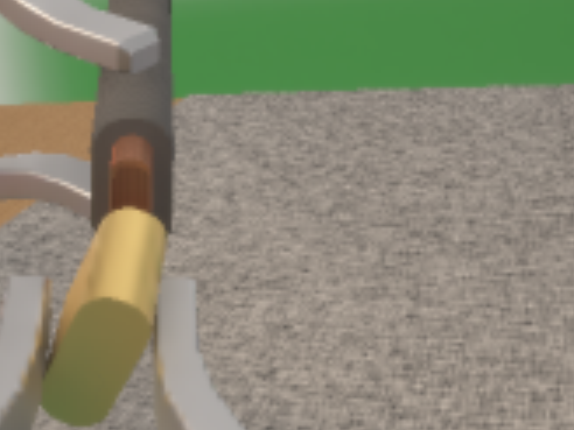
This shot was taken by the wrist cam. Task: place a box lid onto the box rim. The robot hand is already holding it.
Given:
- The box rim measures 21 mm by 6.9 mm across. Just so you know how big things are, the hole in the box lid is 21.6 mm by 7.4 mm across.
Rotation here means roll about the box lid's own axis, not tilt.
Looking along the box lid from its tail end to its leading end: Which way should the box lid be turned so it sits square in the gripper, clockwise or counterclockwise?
counterclockwise
